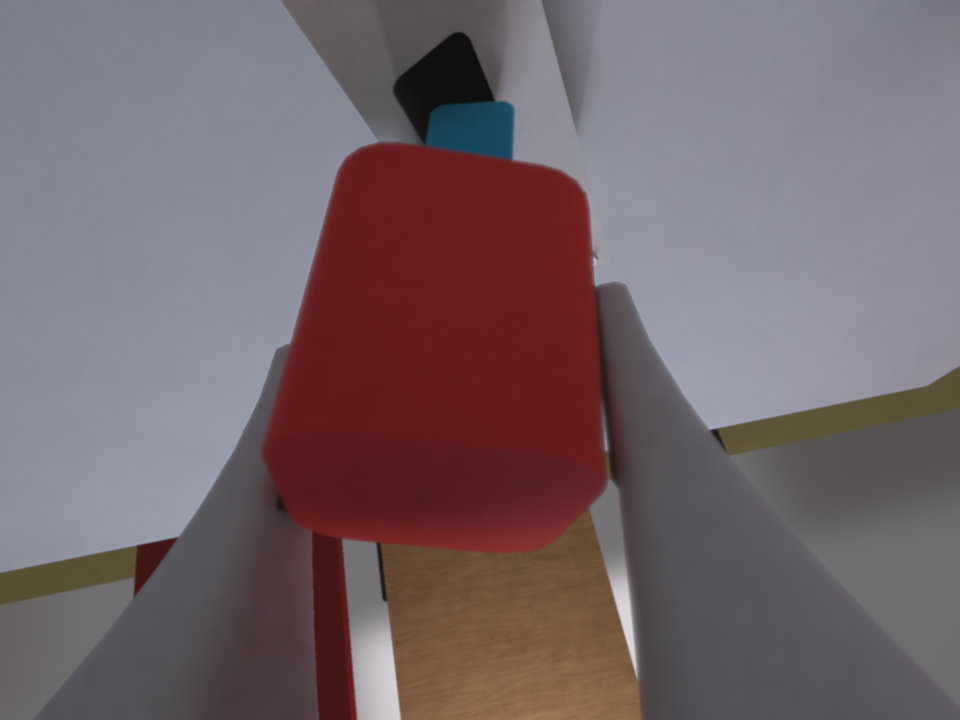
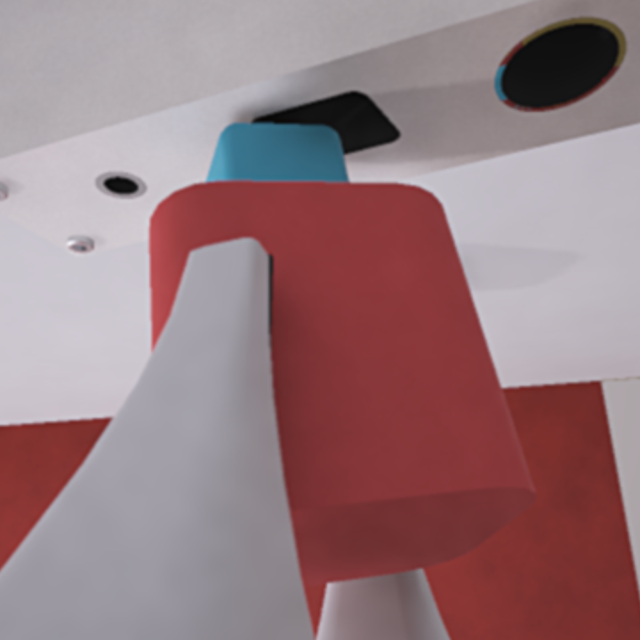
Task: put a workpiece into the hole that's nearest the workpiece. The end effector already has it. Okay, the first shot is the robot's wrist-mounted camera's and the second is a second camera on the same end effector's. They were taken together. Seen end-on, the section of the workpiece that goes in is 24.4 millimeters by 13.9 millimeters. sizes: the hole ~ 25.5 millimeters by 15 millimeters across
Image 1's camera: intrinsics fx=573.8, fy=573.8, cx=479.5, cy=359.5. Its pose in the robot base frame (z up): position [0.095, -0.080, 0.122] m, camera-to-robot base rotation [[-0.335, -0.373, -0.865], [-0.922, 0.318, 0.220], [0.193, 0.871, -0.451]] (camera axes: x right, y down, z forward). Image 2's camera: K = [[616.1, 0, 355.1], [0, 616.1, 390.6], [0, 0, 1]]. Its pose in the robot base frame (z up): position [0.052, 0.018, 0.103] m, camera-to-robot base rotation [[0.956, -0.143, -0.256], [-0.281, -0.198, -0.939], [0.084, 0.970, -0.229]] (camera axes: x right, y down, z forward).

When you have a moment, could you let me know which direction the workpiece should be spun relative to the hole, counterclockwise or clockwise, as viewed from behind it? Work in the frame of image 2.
Counterclockwise
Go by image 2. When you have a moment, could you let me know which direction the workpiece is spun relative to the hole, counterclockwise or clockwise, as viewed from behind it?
Clockwise
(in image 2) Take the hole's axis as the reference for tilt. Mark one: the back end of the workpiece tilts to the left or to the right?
right
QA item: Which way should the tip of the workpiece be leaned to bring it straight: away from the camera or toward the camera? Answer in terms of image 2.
The tip should be leaned 14° toward the camera.
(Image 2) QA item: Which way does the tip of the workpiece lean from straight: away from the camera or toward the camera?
The tip leans 14° away from the camera.
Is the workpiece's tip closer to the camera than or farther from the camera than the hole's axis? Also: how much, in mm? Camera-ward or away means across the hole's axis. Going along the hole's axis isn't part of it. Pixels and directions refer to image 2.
Farther, 2 mm
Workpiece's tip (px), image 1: (466, 153)
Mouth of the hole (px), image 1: (452, 110)
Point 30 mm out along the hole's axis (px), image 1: (486, 244)
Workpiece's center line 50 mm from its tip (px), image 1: (441, 394)
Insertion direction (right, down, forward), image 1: [-0.19, -0.87, 0.45]
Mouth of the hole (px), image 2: (318, 132)
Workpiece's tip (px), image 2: (278, 158)
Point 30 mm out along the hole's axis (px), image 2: (332, 303)
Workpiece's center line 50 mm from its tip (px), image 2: (322, 430)
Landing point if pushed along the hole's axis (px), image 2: (276, 140)
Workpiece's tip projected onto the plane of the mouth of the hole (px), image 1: (462, 140)
